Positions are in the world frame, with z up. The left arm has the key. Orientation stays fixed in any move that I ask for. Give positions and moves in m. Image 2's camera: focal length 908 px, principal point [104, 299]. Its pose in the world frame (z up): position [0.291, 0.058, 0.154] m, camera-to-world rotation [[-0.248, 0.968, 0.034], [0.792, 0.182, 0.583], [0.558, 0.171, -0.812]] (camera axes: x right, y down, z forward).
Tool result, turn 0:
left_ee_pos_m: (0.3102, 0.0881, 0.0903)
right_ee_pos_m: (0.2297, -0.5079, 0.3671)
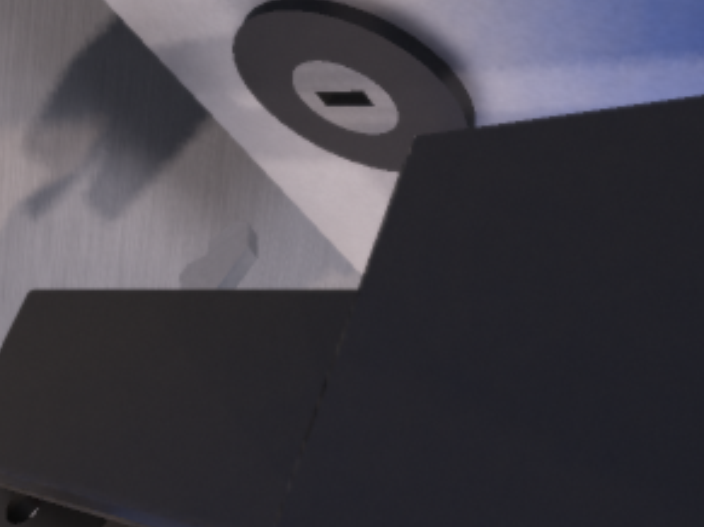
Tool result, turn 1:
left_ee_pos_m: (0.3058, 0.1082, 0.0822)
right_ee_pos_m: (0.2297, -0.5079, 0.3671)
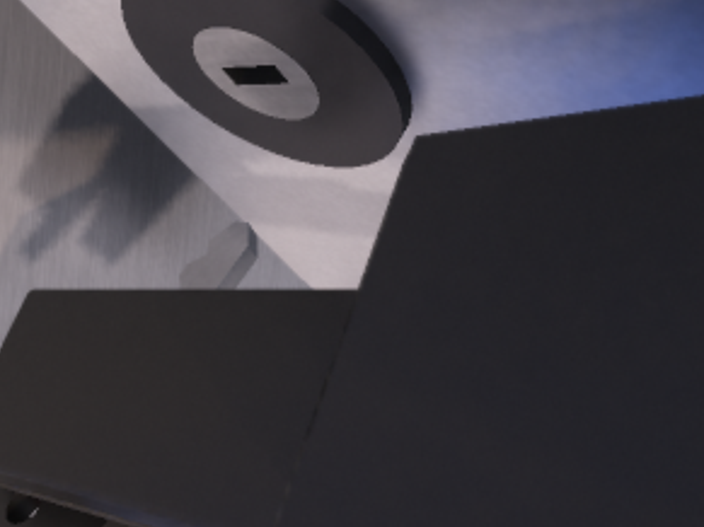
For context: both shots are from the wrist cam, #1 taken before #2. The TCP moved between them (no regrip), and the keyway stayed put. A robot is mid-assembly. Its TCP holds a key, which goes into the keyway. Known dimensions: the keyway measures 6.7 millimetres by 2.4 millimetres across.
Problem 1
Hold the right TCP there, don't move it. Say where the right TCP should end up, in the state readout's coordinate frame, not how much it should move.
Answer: (0.2297, -0.5079, 0.3671)
